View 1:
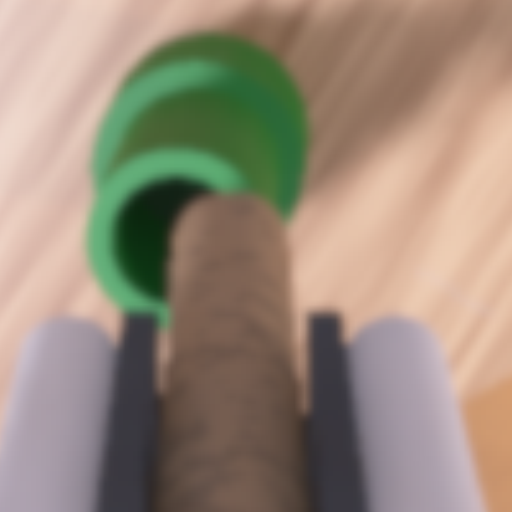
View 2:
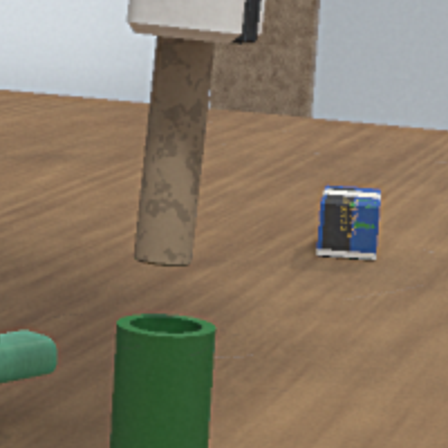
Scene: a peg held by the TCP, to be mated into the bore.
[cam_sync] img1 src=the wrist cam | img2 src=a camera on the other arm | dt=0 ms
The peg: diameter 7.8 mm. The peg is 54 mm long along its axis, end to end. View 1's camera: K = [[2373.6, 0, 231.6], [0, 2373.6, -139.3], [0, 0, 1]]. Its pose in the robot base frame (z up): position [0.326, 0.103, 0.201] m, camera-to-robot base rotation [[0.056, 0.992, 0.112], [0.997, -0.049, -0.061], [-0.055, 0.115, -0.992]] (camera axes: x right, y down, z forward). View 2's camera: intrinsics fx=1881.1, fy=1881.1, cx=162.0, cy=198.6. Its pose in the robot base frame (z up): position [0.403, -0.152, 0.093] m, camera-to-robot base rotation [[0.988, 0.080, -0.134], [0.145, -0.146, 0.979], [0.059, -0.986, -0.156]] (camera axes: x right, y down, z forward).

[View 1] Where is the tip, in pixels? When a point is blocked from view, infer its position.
(232,245)
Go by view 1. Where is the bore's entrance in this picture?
(177,241)
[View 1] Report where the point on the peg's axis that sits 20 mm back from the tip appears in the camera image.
(232,350)
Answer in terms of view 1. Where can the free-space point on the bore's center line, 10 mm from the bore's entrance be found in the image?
(165,282)
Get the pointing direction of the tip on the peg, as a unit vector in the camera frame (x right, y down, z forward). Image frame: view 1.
[0.00, -0.15, 0.99]
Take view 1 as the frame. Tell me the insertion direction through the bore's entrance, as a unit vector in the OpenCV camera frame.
[0.06, -0.11, 0.99]
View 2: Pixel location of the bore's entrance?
(166,324)
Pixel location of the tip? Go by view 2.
(162,262)
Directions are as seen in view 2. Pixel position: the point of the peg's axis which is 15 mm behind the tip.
(174,150)
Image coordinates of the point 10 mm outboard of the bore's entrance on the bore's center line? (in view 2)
(170,250)
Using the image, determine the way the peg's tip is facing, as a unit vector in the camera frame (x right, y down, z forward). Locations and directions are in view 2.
[-0.10, 0.99, 0.11]
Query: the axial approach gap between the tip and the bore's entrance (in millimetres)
7.5
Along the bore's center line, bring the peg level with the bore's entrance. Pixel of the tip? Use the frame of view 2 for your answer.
(159,316)
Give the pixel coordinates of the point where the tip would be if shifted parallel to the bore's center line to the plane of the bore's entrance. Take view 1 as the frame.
(238,216)
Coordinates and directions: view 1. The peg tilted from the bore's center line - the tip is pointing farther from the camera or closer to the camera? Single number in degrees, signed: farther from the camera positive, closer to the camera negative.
-1
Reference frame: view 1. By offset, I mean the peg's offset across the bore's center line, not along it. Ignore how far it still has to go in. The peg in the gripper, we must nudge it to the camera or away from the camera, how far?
Away from the camera, 2.8 mm.
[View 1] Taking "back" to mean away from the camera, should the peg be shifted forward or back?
back
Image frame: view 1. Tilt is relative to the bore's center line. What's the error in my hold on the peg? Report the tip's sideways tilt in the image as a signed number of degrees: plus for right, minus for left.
-4°
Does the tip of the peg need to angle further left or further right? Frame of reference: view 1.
Further right
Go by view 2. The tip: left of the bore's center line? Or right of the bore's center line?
left
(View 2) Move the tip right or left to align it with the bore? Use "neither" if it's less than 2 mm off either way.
neither
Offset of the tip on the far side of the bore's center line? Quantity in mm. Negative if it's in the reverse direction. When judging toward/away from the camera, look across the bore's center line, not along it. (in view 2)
4.6
